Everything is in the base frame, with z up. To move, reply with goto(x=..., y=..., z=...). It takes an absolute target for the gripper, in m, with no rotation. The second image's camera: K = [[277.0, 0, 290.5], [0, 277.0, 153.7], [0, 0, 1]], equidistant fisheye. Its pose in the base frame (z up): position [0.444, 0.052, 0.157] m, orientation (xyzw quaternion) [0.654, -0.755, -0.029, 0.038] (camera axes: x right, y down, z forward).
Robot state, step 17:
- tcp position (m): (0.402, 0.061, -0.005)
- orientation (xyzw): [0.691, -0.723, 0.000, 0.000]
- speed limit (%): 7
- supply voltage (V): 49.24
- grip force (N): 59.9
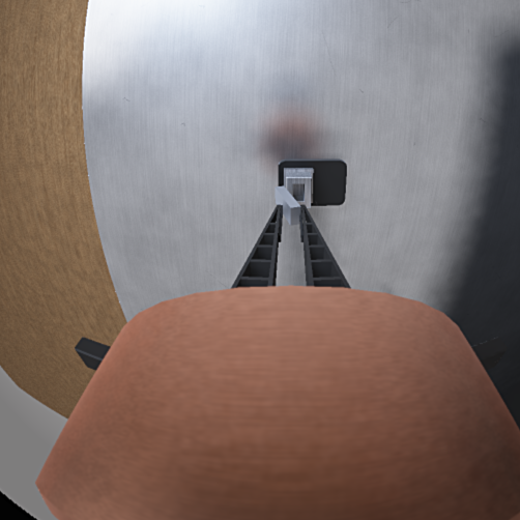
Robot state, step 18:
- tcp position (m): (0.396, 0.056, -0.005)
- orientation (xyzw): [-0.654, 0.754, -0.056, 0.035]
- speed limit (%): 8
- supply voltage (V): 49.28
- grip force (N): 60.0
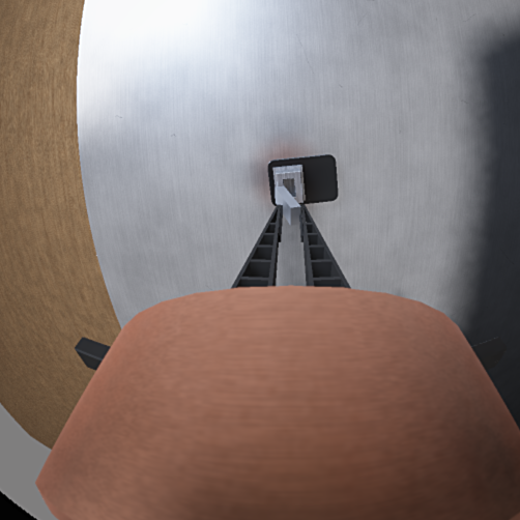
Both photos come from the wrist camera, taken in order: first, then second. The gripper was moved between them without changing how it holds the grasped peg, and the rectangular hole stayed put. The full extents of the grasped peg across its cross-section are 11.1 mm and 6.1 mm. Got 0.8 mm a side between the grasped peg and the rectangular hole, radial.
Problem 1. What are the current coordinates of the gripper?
(0.396, 0.056, -0.005)
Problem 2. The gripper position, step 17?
(0.402, 0.061, -0.005)
